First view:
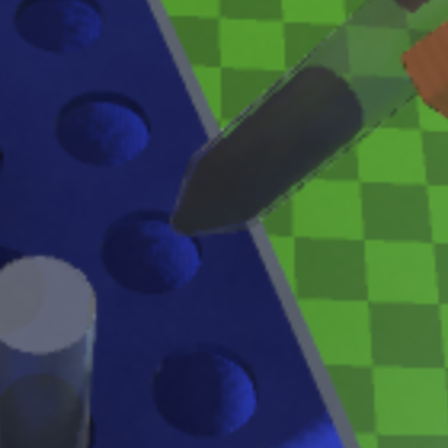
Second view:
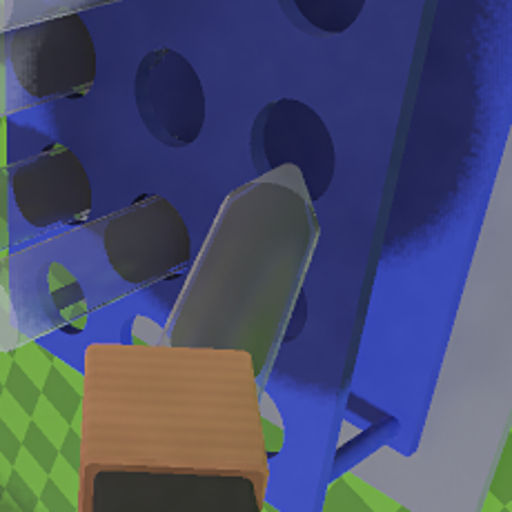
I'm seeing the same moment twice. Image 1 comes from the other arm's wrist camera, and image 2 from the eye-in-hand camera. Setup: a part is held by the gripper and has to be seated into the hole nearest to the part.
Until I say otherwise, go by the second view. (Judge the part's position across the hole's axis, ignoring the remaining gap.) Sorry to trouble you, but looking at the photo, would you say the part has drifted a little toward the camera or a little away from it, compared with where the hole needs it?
toward
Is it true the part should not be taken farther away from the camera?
No
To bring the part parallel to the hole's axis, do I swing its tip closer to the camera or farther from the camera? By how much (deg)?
closer, 16.0 degrees
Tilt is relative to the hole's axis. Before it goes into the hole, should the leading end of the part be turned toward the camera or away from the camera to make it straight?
toward
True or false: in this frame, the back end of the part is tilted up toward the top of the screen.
False
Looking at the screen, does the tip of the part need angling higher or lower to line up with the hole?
Lower
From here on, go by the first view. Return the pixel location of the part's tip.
[178, 227]
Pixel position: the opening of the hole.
[151, 251]
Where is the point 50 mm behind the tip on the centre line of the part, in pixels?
[362, 74]
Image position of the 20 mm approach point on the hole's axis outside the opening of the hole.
[158, 185]
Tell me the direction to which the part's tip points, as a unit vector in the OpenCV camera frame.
[-0.49, 0.50, 0.71]
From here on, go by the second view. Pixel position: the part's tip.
[289, 173]
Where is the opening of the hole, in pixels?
[291, 152]
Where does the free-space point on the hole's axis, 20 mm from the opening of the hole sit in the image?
[208, 187]
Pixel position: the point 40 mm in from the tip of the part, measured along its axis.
[221, 338]
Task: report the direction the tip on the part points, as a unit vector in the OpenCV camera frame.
[0.34, -0.70, 0.63]
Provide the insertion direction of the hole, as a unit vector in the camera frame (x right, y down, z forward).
[0.74, -0.40, 0.55]
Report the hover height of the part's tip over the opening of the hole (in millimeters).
5.9 mm
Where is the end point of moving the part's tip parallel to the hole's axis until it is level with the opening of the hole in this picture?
[312, 163]
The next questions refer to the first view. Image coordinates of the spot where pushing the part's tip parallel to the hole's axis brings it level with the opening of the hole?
[176, 245]
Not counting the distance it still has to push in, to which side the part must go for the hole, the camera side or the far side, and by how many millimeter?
To the camera side, 1.7 mm.
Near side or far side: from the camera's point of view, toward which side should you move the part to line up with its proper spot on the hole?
Near side
